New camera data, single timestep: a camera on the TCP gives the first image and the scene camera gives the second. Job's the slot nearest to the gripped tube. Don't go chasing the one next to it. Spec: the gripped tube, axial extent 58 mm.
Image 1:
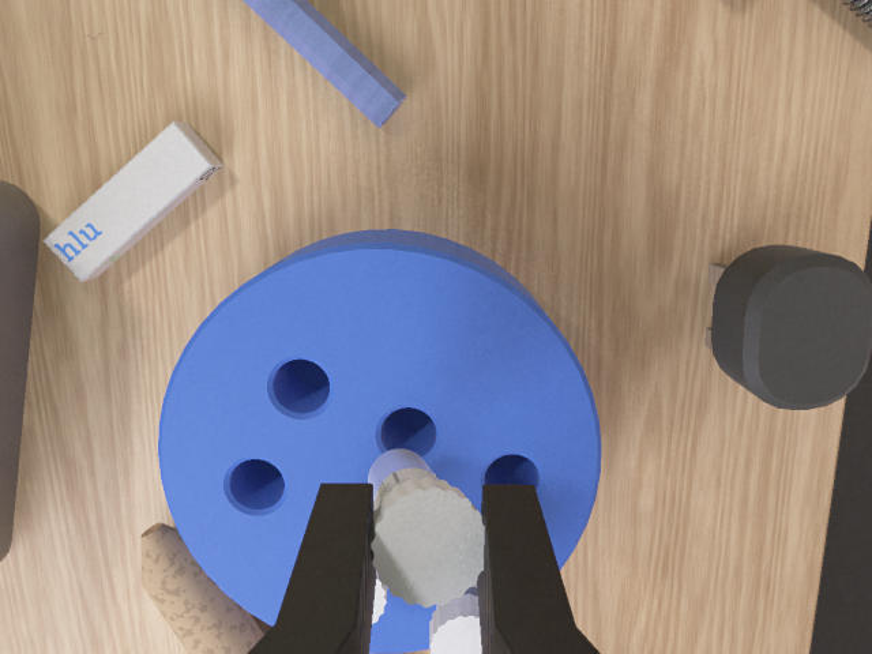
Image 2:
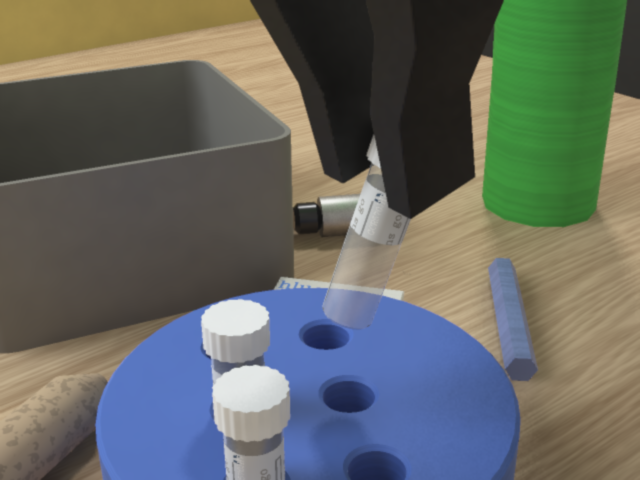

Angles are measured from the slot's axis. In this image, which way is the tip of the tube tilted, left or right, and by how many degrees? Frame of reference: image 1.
Left, 6 degrees

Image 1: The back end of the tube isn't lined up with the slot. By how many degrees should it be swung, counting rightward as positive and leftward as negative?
-6°

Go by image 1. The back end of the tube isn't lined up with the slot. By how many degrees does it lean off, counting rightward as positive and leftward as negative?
+6°

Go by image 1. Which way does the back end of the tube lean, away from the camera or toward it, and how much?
Toward the camera, 16 degrees.

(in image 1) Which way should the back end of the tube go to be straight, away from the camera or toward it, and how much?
Away from the camera, 16 degrees.

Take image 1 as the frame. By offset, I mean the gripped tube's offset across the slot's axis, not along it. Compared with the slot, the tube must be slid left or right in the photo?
Right

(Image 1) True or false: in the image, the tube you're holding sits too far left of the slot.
True

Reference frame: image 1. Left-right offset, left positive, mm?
1 mm
